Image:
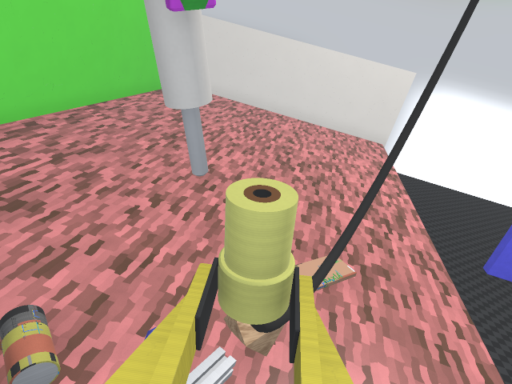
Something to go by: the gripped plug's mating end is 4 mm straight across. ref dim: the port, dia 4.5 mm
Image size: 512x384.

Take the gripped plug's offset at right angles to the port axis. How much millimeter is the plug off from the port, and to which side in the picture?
15.0 mm to the left

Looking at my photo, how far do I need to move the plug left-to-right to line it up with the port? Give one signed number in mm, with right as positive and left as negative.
+15.0 mm

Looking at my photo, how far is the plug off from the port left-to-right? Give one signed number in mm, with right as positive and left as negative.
-15.0 mm

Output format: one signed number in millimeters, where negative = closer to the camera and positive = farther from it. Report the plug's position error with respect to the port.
6.0

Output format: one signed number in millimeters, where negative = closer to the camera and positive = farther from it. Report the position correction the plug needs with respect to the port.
-6.0

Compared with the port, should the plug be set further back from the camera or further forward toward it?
Further forward

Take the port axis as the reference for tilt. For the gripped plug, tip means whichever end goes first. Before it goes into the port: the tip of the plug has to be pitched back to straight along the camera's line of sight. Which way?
Toward the lens

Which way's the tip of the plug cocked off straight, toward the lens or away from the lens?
Away

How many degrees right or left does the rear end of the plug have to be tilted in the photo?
7° right.

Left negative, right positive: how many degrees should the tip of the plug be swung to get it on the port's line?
-7°
